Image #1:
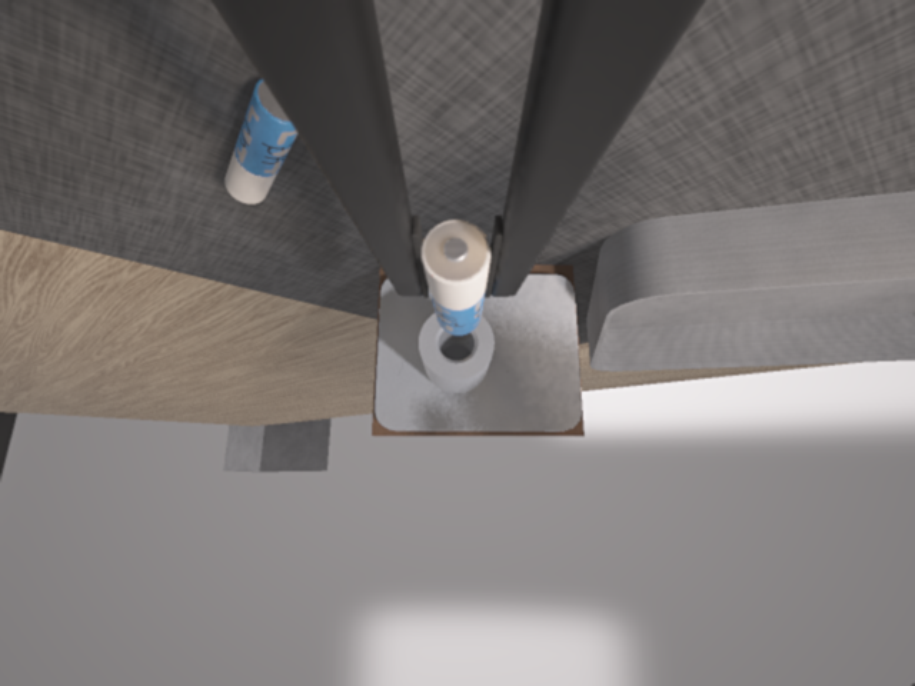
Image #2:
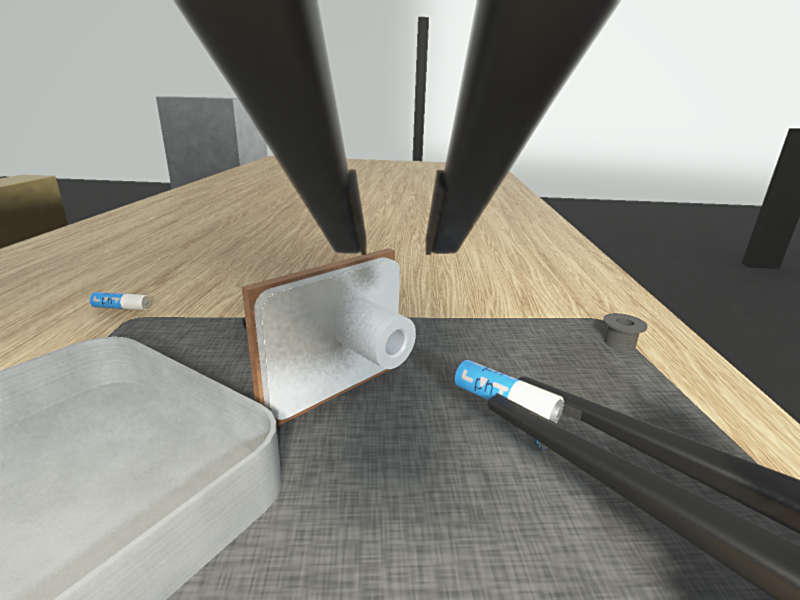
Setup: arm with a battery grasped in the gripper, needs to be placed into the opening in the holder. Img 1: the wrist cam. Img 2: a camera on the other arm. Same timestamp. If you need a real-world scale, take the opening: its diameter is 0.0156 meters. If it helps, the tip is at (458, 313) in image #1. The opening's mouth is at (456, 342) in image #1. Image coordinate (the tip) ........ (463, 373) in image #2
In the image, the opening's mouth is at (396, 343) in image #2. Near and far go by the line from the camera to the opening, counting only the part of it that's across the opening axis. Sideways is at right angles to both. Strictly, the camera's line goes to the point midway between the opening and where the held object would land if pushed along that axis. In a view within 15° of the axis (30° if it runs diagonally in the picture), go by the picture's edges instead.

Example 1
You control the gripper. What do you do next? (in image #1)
Tilt the battery's rear end 3.8° up in the image, pivoting on its tip. Shift the battery 0.7 mm left and 3.5 mm up in the image. Then push it straight in.
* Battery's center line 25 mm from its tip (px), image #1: (457, 288)
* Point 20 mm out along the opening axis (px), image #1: (456, 328)
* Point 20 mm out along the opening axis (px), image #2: (422, 356)
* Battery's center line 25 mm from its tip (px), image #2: (506, 391)
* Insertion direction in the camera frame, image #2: [-0.70, -0.30, 0.65]
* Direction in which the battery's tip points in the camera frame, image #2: [-0.71, -0.24, 0.66]
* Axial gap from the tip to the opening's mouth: 48.5 mm
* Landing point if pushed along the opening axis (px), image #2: (396, 338)
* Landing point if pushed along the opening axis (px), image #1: (458, 350)
